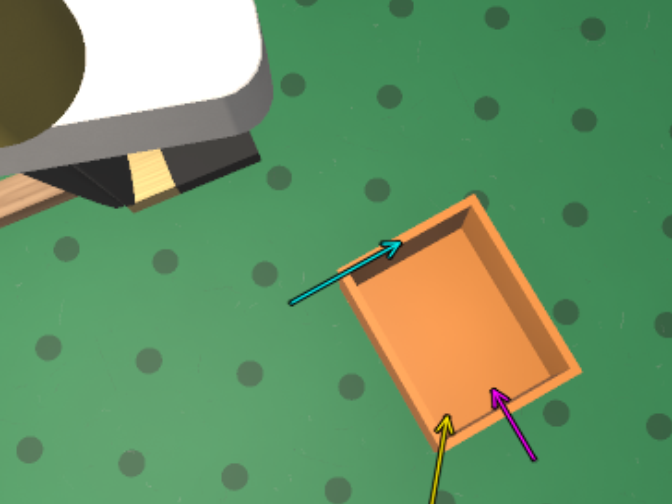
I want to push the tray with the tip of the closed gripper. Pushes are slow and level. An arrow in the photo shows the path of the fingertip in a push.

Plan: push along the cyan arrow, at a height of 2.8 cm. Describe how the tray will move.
It slides, and turns clockwise by about 30° (seen from above).
